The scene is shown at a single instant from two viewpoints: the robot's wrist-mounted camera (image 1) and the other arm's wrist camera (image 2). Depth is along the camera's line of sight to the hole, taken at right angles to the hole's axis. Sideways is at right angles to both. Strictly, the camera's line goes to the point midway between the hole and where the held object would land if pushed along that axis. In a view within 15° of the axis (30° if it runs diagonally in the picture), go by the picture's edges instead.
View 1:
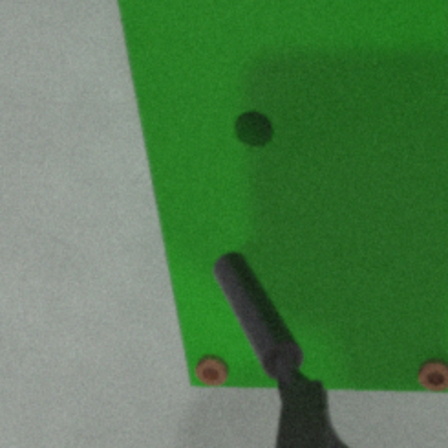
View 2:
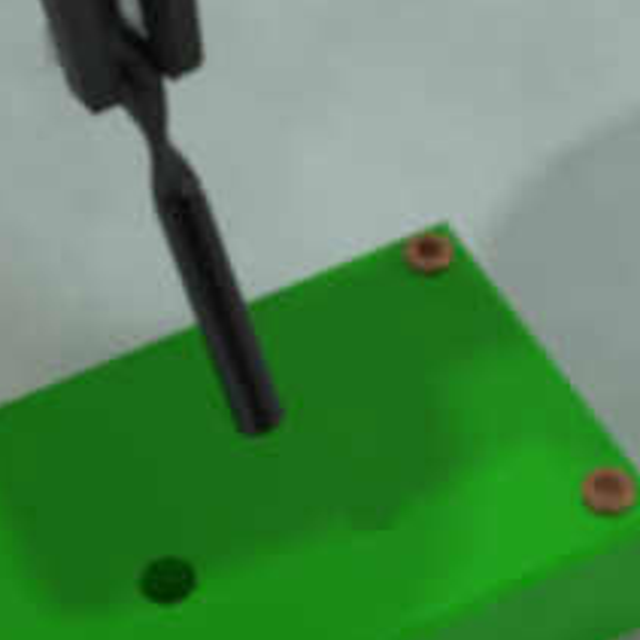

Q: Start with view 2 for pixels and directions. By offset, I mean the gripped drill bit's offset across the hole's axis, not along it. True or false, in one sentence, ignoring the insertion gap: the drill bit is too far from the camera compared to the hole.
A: True, it is too far from the camera.
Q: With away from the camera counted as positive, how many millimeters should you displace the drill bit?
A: -3.3 mm
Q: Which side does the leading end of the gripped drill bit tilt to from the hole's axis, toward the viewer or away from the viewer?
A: Toward
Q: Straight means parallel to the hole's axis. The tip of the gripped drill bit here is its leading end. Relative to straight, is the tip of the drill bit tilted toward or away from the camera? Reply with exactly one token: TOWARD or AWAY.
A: TOWARD
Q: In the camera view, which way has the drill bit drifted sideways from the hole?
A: To the right
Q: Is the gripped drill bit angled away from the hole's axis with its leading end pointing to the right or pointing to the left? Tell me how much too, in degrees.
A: Right, 11.7 degrees
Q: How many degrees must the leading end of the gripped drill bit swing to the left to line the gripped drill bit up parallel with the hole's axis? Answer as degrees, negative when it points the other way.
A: 11.7
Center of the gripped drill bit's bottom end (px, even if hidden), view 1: (229, 266)
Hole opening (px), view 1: (253, 129)
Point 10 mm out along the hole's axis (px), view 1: (239, 158)
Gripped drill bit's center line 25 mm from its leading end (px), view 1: (282, 359)
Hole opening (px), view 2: (167, 579)
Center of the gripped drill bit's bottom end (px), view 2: (262, 426)
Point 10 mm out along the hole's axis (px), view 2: (158, 527)
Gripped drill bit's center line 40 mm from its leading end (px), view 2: (127, 57)
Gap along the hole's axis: 20.3 mm
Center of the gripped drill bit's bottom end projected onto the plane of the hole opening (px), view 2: (273, 538)
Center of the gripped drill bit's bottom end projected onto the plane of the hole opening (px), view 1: (258, 197)
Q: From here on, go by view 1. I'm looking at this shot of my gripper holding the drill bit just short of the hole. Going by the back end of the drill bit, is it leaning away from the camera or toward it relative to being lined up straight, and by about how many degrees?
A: Toward the camera, 17.4°
